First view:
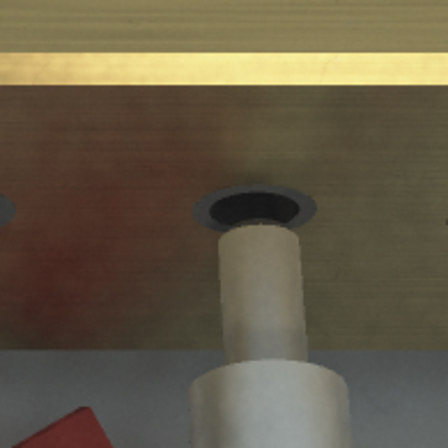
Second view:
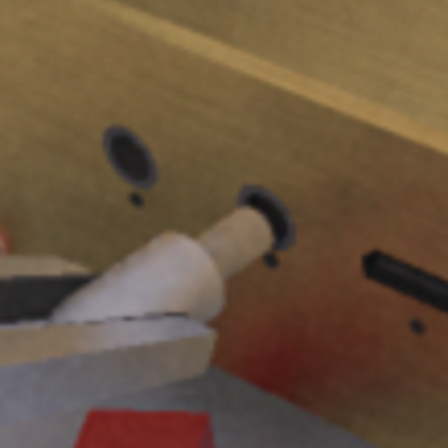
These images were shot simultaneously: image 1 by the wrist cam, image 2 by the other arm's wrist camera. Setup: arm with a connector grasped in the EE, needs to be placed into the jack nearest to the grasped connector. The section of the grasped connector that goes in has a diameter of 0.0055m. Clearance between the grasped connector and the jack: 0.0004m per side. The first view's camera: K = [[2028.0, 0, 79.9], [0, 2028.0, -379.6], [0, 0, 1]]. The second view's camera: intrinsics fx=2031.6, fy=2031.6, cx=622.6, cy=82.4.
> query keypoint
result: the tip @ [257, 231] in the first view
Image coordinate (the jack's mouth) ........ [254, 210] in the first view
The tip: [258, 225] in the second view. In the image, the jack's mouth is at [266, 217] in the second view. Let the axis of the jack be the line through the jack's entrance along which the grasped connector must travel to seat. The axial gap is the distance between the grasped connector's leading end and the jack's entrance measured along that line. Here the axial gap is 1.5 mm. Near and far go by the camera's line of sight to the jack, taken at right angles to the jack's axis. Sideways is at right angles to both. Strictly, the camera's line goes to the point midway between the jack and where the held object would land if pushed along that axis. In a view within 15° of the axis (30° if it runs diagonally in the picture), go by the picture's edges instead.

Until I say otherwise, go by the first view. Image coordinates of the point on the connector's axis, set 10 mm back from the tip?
[266, 376]

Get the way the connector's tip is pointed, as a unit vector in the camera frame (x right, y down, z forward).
[0.00, -0.74, 0.67]

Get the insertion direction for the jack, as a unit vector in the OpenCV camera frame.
[0.00, -0.78, 0.63]

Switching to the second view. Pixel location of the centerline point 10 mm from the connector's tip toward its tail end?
[195, 270]

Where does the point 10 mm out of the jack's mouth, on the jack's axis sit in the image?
[203, 265]

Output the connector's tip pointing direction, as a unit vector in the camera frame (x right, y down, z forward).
[0.55, -0.43, 0.72]

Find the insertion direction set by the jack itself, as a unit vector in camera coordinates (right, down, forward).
[0.55, -0.47, 0.69]

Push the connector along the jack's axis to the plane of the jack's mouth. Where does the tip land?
[267, 218]

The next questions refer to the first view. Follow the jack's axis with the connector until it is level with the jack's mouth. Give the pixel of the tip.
[256, 210]

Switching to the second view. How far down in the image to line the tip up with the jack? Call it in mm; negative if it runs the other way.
-0.2

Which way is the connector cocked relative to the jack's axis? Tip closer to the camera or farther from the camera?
farther
